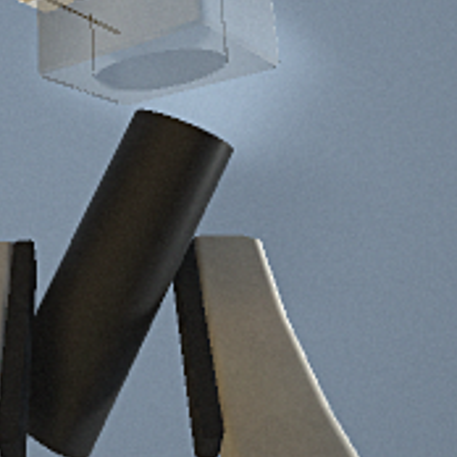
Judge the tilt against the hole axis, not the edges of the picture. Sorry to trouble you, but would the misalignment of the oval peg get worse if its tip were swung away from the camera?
No
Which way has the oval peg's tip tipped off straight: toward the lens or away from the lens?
Toward the lens, by 5°.
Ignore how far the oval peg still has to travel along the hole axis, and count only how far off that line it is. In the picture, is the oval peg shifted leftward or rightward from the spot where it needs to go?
It's shifted rightward.
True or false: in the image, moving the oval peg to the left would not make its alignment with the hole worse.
True
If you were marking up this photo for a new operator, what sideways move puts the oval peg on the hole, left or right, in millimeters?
Left, 2.1 mm
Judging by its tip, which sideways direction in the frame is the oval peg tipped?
Right
